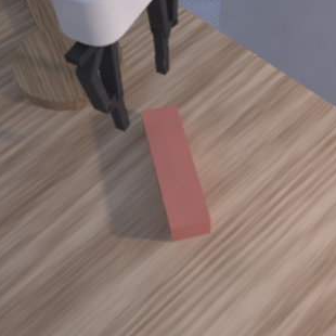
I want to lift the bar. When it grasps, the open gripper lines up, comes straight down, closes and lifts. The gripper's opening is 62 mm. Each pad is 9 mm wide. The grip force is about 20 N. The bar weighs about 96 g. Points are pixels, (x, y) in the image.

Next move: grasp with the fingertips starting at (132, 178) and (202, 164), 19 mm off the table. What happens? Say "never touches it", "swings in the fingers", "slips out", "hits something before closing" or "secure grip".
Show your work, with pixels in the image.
Way in: clear.
The fingers overlap it by 7 mm from their tips.
Width at the pads: 32 mm
Once gripped, the pads press on it head-on.
Weight: about 96 g
Center of mass: (174, 170), 4 mm horizontally from the middle of where it's gripped
The pads can hold that.
Answer: secure grip
